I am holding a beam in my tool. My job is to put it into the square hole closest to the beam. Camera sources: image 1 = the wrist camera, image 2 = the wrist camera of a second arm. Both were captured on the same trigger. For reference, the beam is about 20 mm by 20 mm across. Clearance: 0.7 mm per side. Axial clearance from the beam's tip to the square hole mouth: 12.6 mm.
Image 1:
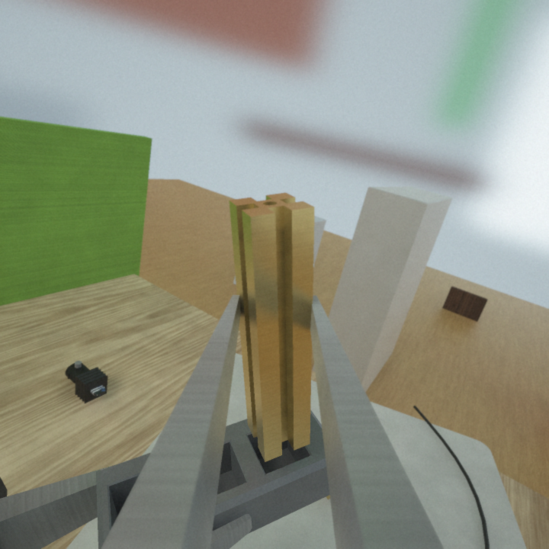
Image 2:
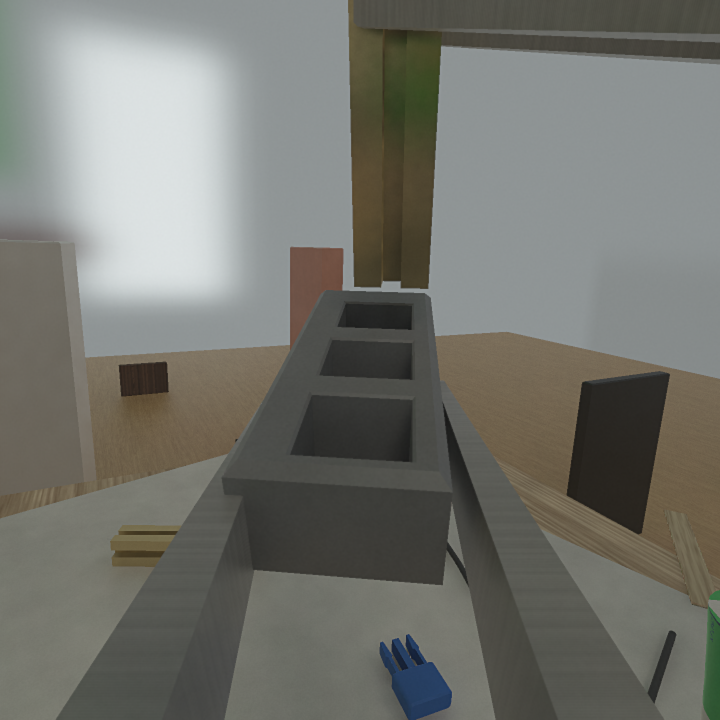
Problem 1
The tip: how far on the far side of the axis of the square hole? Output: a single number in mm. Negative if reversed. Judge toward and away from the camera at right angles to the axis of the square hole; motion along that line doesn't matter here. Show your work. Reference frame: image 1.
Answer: Image 1: tip at [277, 434], square hole at [277, 444]
Image 2: tip at [393, 276], square hole at [376, 314]
Let g be the gap along the axis, d the offset away from image 1's camera, and s the offset to the right in image 1
s ≈ -0.1 mm
In image 1 it looks 3.9 mm out along the axis: 0.63 g + 0.77 d = 3.9
In image 2 it looks 10.9 mm out along the axis: 0.94 g + 0.17 d + 0.3 s = 10.9
Solving: g = 12.6 mm, d = -5.2 mm
Answer: -5.2

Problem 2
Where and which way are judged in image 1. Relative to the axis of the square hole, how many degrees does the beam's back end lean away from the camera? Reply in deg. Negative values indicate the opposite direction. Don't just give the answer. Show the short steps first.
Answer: If it were straight, the beam would be seen about 41° from end-on
It's seen about 40° from end-on
Its back end leans 41 - 40 = 1° closer to the camera, so its tip points farther from the camera
Answer: -1

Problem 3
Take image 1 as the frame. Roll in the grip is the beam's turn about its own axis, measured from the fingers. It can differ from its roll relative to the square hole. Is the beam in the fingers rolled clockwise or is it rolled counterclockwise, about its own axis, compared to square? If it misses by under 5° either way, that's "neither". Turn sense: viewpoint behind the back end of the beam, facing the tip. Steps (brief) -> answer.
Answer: Across its tip, its midline runs from [255, 442] to [298, 426]
Square in the fingers, that would run from [254, 434] to [301, 433]
So it's rolled about 24° counterclockwise
Answer: Counterclockwise
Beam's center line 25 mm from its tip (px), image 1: [276, 389]
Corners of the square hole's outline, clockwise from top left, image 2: [345, 301], [412, 304], [412, 329], [336, 326]
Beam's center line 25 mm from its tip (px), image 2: [394, 184]
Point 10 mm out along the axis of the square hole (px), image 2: [377, 282]
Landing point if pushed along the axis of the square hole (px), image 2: [391, 317]
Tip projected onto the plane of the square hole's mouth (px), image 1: [277, 454]
